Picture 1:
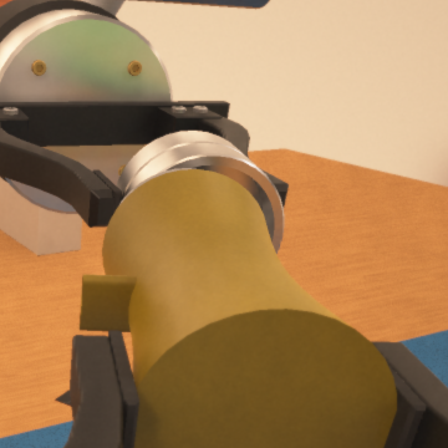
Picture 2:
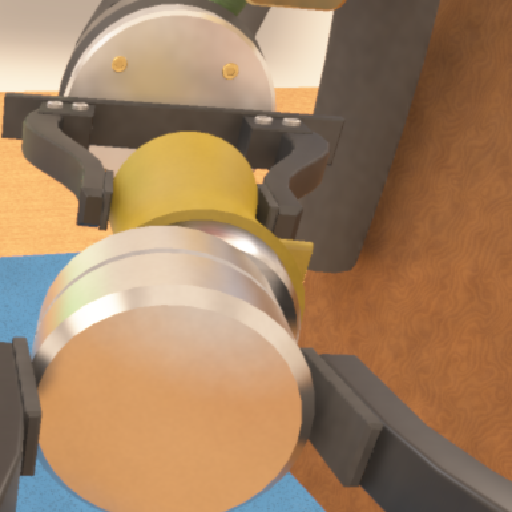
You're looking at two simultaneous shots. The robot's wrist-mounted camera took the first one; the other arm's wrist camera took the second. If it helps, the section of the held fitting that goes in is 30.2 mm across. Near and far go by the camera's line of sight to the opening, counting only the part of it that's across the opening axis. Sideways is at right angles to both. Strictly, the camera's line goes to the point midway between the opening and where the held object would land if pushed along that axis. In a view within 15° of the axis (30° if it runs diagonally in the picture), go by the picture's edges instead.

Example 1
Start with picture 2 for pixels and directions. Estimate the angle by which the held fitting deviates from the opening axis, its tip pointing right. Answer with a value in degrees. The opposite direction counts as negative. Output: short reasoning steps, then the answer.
Tip at (194, 332)
50 mm back along its center line: (183, 231)
If it were straight, that would be at (173, 230)
The difference has a component of 10.0 px right
At about 5.0 px/mm, that's 10.0 / 5.0 = 2.0 mm
Its rear end leans asin(2.0 / 50) = 2° that way, so its tip points left
Answer: -2
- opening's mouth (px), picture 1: (203, 235)
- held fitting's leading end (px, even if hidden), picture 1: (178, 236)
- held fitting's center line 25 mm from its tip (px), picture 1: (198, 283)
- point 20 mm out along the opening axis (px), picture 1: (226, 271)
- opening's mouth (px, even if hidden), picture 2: (153, 337)
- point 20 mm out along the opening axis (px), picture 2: (148, 287)
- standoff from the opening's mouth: 2.3 mm
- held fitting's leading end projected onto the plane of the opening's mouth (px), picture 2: (195, 339)
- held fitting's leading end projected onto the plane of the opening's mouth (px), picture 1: (176, 232)
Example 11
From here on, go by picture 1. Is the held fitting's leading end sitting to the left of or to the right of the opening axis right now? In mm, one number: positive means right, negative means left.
-4.7
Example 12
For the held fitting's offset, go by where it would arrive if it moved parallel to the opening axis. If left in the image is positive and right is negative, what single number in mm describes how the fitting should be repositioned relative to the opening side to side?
-4.7 mm
